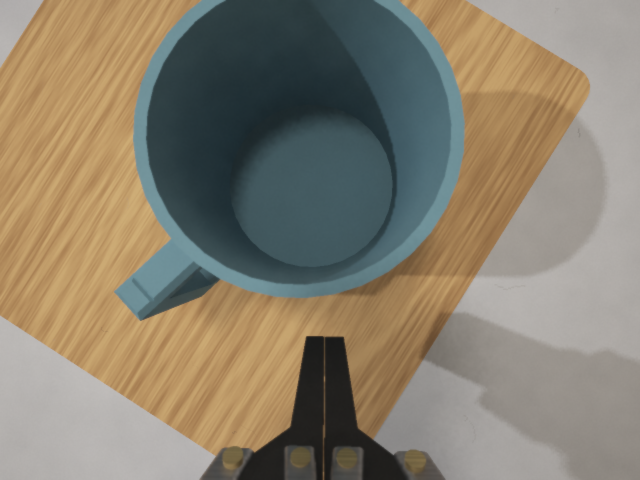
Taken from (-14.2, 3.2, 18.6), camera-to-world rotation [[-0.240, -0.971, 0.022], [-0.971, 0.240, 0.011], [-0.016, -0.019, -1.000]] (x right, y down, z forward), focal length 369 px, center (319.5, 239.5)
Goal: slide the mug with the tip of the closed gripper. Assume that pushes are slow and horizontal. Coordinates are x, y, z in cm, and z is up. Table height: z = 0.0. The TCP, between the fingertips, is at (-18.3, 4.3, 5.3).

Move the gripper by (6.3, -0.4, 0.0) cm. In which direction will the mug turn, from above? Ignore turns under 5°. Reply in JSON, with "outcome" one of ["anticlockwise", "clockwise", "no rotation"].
{"outcome": "no rotation"}
